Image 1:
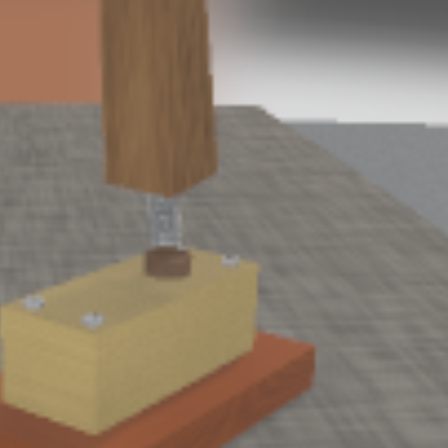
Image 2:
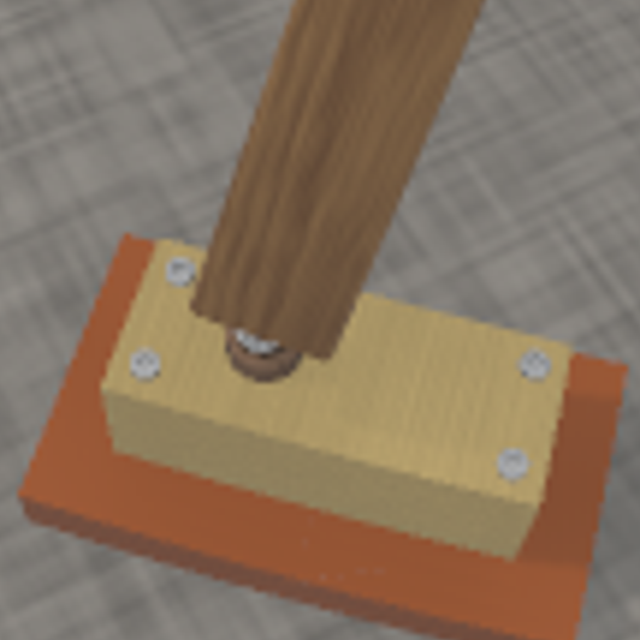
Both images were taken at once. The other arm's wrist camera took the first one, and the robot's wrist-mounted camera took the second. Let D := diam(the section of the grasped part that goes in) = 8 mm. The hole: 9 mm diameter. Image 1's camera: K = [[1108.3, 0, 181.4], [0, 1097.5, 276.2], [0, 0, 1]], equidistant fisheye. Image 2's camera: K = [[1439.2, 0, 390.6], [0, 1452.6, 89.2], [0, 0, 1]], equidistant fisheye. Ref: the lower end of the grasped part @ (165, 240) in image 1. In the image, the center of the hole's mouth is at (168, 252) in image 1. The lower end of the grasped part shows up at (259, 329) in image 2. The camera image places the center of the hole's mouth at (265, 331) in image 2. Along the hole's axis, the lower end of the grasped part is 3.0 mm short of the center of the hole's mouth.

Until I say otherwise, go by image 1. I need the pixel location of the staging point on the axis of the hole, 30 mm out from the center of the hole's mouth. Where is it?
(172, 139)
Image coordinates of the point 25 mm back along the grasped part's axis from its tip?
(160, 149)
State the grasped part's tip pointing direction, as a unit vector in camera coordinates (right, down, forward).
[0.04, 0.90, 0.44]
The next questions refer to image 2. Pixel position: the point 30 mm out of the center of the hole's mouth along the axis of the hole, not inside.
(267, 228)
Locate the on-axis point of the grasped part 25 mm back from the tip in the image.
(289, 250)
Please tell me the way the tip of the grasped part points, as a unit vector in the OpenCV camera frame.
[-0.24, 0.57, 0.78]
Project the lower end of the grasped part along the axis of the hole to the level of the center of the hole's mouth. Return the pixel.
(259, 338)
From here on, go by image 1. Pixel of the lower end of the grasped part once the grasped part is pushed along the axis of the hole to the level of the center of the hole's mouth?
(164, 251)
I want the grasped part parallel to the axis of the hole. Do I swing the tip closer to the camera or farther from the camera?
closer
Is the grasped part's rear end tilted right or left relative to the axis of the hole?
left
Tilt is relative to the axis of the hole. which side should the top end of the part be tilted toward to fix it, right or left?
right
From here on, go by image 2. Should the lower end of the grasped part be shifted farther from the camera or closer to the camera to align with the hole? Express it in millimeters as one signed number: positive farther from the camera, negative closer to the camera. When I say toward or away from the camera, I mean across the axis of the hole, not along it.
+1.2
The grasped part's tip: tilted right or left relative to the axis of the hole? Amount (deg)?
9° left
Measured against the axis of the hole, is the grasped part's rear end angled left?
no
